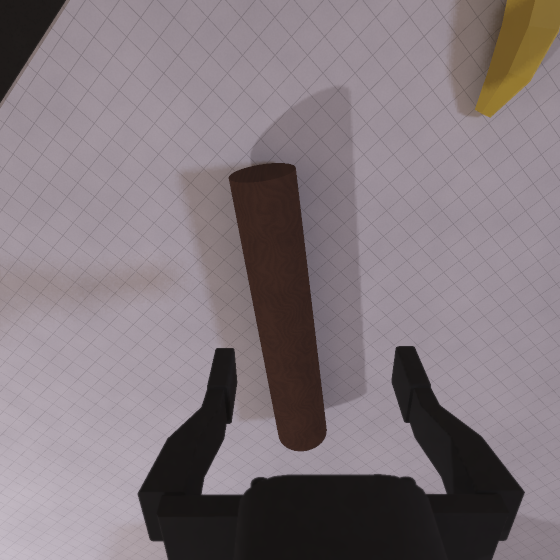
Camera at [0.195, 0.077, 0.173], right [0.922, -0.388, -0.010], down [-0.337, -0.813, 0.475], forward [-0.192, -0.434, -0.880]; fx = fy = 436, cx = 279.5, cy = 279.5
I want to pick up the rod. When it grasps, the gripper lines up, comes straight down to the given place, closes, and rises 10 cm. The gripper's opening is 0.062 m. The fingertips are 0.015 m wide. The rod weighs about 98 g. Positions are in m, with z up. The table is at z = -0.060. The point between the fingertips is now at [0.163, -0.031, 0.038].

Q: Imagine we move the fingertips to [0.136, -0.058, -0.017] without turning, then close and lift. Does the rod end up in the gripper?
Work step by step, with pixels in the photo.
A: Open fingertips: [222, 351] and [336, 350]
Their height above the table: 0.043 m
Way in: clear.
Between the pads: nothing. They close 0.009 m short of it.
Answer: No

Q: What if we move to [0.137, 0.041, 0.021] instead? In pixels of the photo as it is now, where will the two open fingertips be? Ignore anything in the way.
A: [93, 215] and [260, 213]

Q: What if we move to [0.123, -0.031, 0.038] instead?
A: [150, 394] and [299, 393]

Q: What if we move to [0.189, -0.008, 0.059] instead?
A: [272, 331] and [468, 329]

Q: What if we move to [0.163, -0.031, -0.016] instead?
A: [246, 297] and [369, 295]

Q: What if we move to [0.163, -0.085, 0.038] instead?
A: [287, 453] and [426, 452]

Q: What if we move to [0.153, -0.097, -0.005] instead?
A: [279, 408] and [391, 407]

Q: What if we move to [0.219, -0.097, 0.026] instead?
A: [410, 418] and [546, 417]

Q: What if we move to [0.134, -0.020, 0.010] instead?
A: [175, 326] and [312, 325]
